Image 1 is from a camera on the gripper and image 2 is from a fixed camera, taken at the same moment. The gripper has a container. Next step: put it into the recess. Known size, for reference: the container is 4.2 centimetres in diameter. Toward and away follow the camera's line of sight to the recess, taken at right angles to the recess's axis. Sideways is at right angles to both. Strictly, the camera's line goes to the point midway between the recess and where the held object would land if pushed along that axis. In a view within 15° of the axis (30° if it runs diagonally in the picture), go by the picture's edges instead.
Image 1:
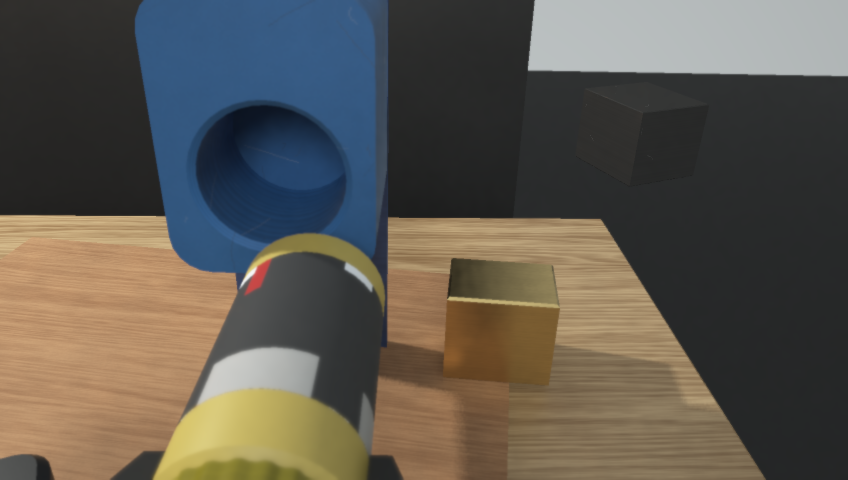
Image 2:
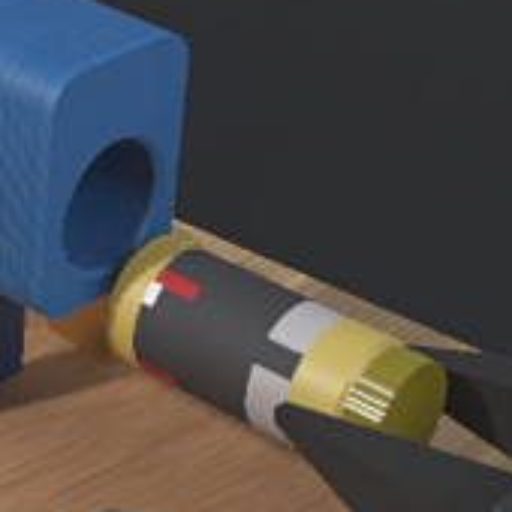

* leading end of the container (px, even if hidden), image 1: [315, 292]
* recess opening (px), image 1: [269, 180]
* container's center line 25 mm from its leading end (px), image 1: [303, 341]
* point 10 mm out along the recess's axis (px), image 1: [262, 195]
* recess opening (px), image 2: [114, 207]
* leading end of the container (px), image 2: [143, 295]
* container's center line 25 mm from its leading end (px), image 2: [206, 325]
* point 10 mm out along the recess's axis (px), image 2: [139, 219]
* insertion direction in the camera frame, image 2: [-0.74, -0.35, 0.57]
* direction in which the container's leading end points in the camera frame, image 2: [-0.75, -0.35, 0.57]
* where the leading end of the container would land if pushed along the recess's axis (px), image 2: [131, 288]
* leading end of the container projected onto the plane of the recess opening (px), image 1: [318, 283]
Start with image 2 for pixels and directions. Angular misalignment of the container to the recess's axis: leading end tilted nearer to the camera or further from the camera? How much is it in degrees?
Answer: 0°
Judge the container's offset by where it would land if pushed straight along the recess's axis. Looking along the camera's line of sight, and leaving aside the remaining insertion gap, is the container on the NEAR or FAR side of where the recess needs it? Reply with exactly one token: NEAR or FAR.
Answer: FAR
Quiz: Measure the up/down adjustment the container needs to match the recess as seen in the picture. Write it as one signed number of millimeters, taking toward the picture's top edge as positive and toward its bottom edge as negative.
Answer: +20 mm
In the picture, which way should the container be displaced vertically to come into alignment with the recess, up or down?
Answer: Up
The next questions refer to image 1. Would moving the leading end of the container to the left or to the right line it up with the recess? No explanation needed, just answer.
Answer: left
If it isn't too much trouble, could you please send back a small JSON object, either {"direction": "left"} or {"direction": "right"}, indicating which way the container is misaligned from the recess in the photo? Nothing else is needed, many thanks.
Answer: {"direction": "right"}
